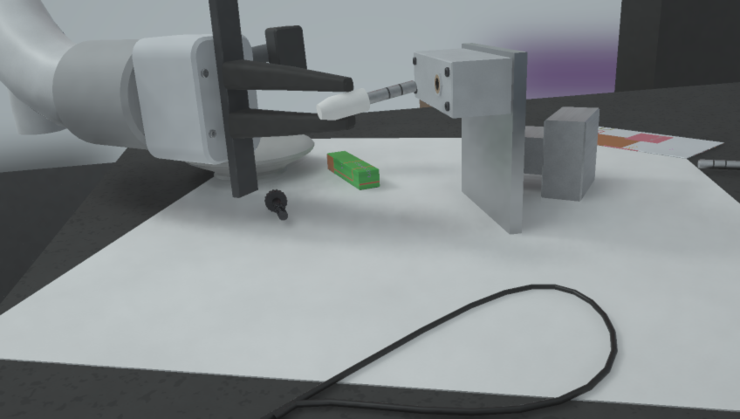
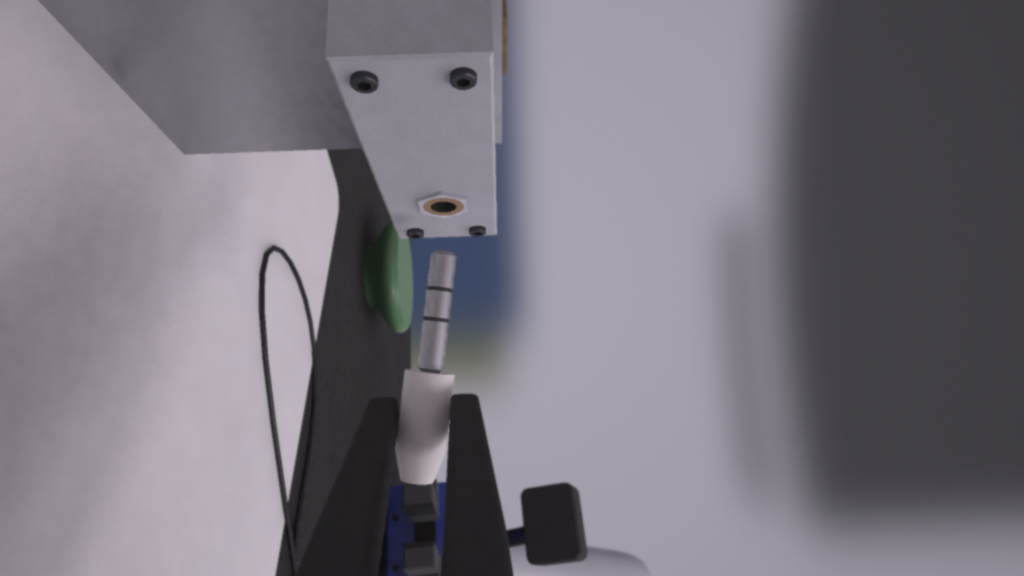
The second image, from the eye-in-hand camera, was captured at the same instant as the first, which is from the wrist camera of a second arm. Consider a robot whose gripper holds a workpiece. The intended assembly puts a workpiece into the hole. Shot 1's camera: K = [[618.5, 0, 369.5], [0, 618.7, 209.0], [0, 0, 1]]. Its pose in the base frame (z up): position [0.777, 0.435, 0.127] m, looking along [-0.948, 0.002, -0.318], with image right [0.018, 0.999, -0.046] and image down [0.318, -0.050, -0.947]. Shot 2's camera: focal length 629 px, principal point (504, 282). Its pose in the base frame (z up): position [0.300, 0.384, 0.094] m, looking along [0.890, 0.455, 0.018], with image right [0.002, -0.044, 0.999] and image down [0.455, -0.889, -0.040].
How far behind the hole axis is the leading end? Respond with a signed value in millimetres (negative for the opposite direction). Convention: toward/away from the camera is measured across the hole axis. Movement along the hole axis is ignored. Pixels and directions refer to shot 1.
0

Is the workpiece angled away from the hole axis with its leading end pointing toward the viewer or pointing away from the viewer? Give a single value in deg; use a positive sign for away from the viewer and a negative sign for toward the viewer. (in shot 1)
+11.6

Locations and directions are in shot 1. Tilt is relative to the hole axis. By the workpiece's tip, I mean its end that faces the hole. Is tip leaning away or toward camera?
away

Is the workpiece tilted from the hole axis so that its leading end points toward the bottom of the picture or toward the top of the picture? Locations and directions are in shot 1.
Up

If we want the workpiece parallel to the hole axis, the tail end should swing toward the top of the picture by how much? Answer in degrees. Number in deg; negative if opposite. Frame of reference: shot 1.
+10.2

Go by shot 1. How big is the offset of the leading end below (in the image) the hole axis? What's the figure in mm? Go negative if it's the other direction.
0
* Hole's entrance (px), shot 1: (437, 84)
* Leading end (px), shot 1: (415, 85)
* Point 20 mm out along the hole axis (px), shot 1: (401, 86)
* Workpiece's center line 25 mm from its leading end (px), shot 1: (373, 97)
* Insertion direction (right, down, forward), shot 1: [0.98, -0.10, 0.15]
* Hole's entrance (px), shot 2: (443, 207)
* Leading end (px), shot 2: (444, 252)
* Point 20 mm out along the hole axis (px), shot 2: (444, 280)
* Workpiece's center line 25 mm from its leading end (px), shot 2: (432, 351)
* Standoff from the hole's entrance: 12 mm
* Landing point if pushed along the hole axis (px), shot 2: (443, 206)
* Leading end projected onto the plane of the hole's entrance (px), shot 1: (437, 84)

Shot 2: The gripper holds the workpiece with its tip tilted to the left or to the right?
The tip is tilted to the right.

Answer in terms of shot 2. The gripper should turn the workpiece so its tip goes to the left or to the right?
So the tip goes to the left.
